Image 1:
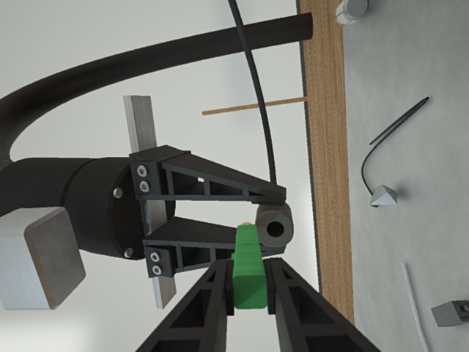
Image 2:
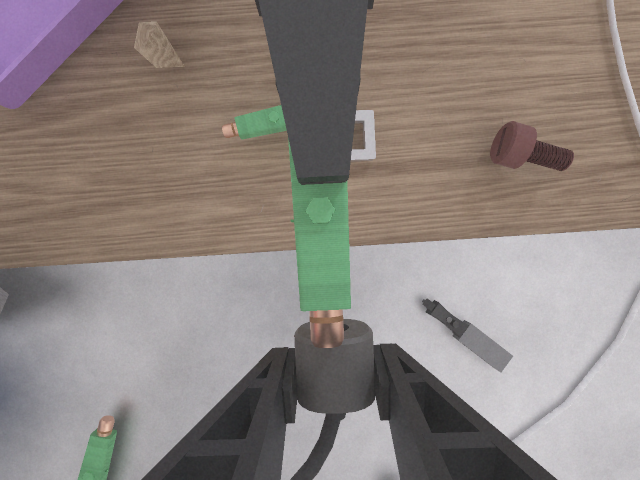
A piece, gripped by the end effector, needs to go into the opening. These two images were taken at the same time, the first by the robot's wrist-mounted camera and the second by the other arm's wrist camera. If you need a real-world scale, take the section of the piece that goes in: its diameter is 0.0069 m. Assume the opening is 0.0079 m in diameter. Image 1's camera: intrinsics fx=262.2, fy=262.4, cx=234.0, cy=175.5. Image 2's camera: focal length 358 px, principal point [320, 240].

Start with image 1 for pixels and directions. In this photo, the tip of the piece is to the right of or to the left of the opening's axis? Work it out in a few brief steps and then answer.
Leading end at [246, 227], opening at [275, 229]
Gap along the axis ≈ 0.5 mm
Pushed straight in, it lands at [246, 227]
Its miss has a component of 28.7 px to the left
Scale that way ≈ 2.17 px/mm
Offset = 28.7 / 2.17 = 13.2 mm
So: Left
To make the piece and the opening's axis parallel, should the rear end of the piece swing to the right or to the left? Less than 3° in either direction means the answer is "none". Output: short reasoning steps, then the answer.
Leading end at [246, 227]
30 mm back along its center line: [248, 264]
If it were straight, that would be at [238, 265]
The difference has a component of 9.8 px to the right
At about 2.81 px/mm, that's 9.8 / 2.81 = 3.5 mm
Its rear end leans asin(3.5 / 30) = 7° that way, so its leading end points to the left
So: Left
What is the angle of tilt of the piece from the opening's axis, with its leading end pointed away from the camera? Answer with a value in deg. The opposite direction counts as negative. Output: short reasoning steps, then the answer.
If it were straight, the piece would be seen about 27° from end-on
It's seen about 25° from end-on
Its rear end leans 27 - 25 = 2° nearer to the camera, so its leading end points further from the camera
So: 2
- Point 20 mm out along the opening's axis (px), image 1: [275, 252]
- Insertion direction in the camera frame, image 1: [0.14, -0.26, 0.96]
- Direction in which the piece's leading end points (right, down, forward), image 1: [0.02, -0.25, 0.97]
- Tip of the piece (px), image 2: [327, 344]
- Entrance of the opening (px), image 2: [331, 327]
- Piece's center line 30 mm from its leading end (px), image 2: [320, 199]
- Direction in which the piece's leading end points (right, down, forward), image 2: [0.05, 1.00, -0.06]
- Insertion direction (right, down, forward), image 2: [0.05, 1.00, 0.06]
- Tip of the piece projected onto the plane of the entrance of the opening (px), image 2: [327, 347]
